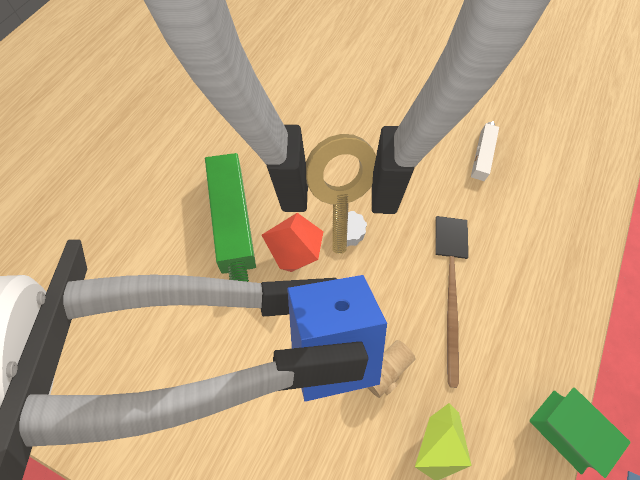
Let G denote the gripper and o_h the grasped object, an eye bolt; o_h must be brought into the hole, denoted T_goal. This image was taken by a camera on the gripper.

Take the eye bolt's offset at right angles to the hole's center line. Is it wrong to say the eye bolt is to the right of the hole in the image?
Yes
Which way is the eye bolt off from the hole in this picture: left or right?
left
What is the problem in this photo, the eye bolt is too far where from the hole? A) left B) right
A
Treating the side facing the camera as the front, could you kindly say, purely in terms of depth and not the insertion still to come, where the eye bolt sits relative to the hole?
Behind it
